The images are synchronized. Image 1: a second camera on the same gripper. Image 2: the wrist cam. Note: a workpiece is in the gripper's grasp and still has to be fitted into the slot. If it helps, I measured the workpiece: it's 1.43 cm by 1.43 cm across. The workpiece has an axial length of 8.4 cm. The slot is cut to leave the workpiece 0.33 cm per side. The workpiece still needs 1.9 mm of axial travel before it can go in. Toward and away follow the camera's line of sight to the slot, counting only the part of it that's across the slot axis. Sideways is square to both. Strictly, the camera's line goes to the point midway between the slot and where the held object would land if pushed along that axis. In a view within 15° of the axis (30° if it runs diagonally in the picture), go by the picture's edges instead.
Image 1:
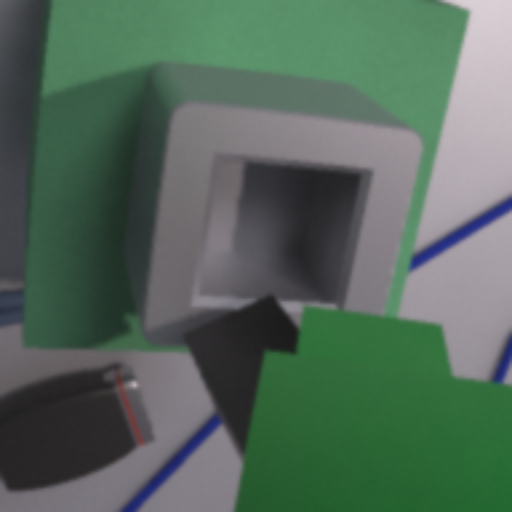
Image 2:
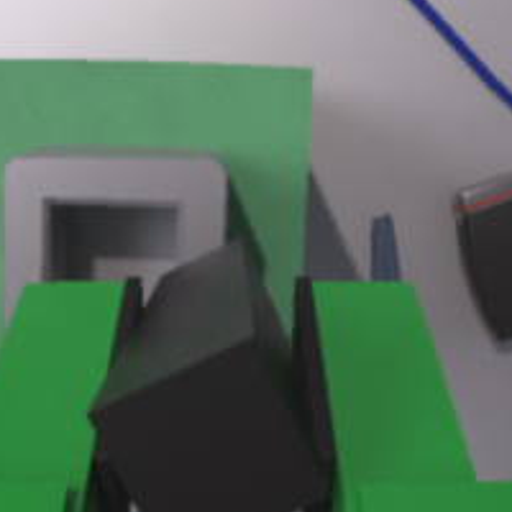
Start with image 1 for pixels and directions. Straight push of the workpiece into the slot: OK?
Not yet. Tilt the workpiece's back end 4° to the left, pivoting on its tip. Turn it 28° clockwise, as seen from its back end. Shift the workpiece 12.8 mm to the right and 13.0 mm toward the viewer. Then guide it straight in.

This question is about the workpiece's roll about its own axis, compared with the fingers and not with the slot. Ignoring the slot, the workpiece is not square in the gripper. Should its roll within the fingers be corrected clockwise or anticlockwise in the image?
Clockwise

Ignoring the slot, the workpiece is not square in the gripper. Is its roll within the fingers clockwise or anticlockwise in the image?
Anticlockwise
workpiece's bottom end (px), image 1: (243, 353)
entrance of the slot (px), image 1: (281, 237)
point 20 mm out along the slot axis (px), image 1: (316, 290)
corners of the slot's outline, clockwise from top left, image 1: (221, 161), (364, 176), (336, 307), (200, 299)
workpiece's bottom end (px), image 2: (220, 295)
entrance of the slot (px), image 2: (111, 269)
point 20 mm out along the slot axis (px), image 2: (99, 295)
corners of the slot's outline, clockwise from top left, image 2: (49, 204), (177, 208), (173, 333), (48, 329)
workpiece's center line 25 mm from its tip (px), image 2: (218, 322)
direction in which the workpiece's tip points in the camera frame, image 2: [0.00, -0.21, 0.98]
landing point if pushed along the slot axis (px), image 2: (220, 292)
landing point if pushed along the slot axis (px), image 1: (240, 347)

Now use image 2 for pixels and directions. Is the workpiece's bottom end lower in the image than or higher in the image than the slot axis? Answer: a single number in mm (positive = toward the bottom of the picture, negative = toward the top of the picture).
+4.1

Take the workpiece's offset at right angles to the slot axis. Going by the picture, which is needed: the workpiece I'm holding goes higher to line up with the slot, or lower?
higher
